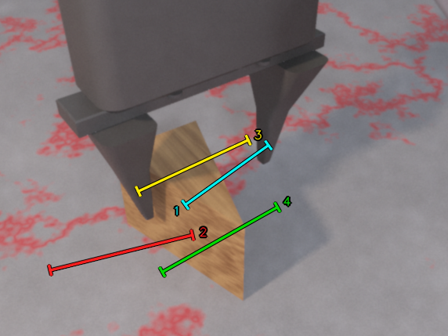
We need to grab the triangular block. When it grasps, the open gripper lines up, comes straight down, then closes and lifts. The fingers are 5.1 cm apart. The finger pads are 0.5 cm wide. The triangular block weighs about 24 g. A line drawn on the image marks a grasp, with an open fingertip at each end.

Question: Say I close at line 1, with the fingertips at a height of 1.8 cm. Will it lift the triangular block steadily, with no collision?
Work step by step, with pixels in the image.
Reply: Open fingertips: (185, 204) and (268, 145)
Way in: a finger hits the triangular block at (173, 165).
Answer: No.
